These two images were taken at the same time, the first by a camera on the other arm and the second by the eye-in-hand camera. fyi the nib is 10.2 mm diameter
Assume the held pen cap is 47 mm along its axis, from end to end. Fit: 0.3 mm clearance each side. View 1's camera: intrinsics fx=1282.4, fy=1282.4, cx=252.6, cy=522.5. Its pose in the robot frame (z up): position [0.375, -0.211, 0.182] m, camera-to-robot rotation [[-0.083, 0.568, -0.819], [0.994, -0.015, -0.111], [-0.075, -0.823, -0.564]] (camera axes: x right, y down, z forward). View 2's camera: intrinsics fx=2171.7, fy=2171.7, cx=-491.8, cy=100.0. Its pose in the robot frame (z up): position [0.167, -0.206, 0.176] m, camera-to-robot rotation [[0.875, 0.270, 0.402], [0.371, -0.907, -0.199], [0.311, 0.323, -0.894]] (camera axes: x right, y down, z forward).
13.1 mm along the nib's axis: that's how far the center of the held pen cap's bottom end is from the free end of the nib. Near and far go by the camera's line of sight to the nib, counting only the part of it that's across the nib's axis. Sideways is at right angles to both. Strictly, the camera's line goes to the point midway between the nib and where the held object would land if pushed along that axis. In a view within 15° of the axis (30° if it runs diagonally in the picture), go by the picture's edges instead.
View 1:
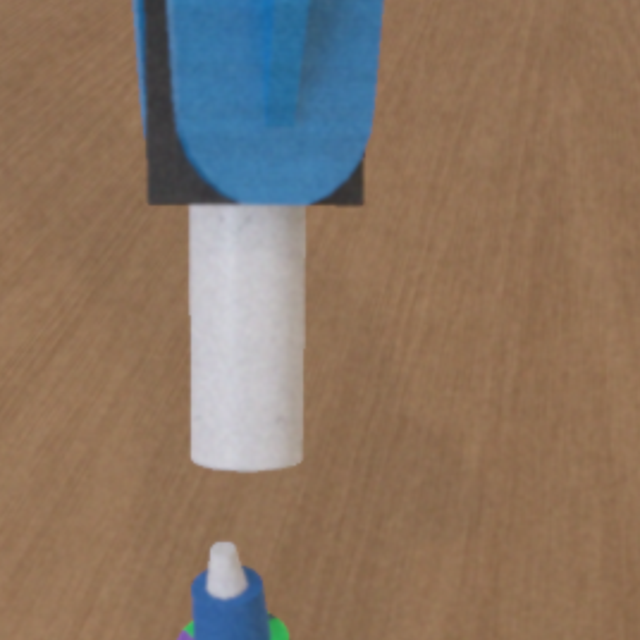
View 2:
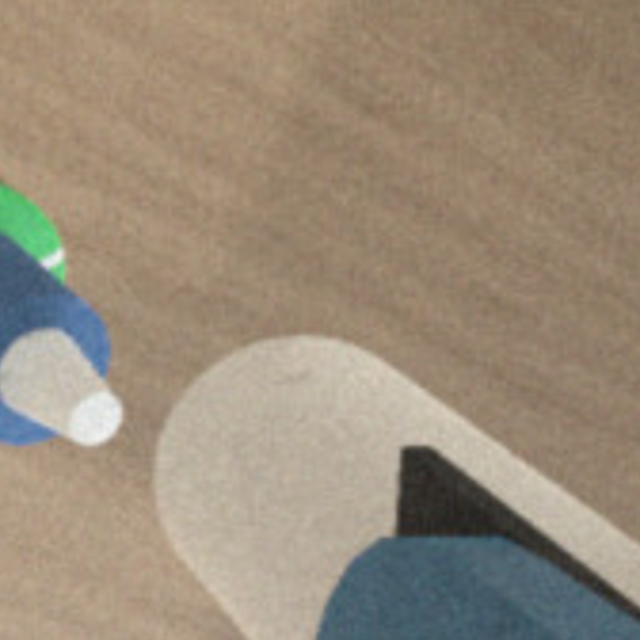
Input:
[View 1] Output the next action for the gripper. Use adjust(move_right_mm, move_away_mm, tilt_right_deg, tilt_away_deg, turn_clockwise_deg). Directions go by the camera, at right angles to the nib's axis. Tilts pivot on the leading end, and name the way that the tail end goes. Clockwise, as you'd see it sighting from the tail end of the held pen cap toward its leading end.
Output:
adjust(-4.0, 0.9, -6, -20, 0)

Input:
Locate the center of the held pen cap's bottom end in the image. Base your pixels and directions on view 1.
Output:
(247, 460)

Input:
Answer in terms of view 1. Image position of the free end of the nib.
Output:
(222, 548)

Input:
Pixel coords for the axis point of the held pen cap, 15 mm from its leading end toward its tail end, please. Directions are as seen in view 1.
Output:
(247, 334)

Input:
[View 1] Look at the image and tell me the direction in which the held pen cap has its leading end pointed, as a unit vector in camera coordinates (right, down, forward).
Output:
[0.00, 0.97, 0.24]

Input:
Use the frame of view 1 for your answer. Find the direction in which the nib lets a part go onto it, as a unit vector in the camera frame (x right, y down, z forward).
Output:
[0.08, 0.82, 0.56]

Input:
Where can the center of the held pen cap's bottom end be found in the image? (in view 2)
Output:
(291, 469)

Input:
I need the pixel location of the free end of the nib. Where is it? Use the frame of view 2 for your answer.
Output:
(96, 418)

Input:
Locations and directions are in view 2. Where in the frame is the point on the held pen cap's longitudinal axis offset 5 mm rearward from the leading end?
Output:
(331, 506)

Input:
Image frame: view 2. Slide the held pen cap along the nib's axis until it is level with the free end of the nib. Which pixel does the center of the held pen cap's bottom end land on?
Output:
(133, 351)

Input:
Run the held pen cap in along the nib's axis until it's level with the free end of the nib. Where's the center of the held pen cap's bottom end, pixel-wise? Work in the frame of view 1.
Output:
(255, 549)
